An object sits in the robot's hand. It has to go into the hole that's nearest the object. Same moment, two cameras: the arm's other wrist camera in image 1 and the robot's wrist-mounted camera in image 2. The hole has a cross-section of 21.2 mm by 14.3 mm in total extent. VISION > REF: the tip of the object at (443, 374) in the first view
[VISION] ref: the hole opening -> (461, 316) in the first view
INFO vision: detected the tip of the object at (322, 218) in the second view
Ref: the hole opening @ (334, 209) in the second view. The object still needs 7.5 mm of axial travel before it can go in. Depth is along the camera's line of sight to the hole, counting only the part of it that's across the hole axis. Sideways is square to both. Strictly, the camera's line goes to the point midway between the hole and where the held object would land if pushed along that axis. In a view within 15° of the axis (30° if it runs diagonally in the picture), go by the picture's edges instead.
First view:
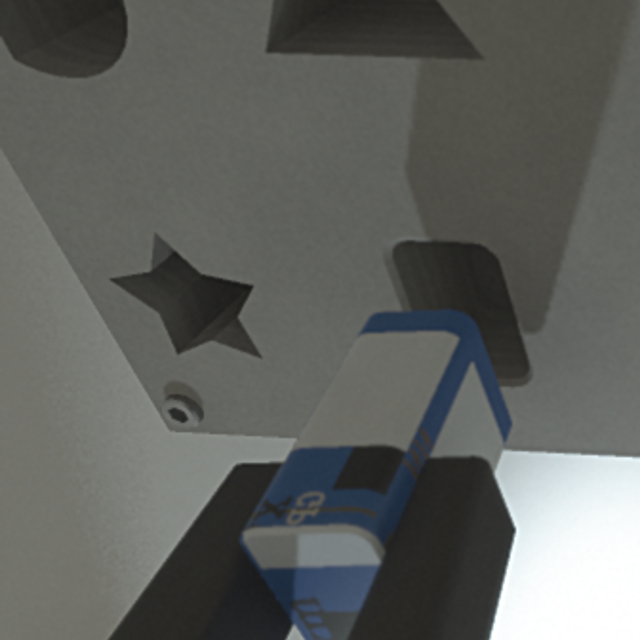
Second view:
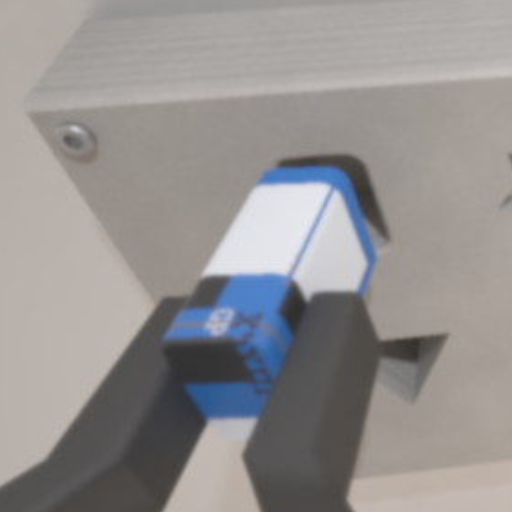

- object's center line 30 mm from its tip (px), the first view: (364, 544)
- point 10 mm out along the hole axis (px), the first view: (428, 359)
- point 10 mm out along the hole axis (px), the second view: (325, 247)
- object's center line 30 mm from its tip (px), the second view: (259, 351)
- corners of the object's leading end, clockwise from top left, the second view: (262, 170), (342, 167), (377, 262), (304, 264)
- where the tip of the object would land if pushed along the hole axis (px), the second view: (329, 190)
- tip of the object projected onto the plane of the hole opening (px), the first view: (466, 341)
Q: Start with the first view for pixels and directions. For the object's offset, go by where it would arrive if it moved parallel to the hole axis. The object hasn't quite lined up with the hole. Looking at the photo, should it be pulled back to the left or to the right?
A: It should be pulled back to the left.
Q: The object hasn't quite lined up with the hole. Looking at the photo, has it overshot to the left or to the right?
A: It has overshot to the right.
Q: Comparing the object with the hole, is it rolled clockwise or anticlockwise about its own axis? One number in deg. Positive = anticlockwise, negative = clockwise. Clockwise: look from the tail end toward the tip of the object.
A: 0.8
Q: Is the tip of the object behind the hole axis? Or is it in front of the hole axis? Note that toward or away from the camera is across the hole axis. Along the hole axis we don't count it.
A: behind
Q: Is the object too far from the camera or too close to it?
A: Too far from the camera, by 3.3 mm.
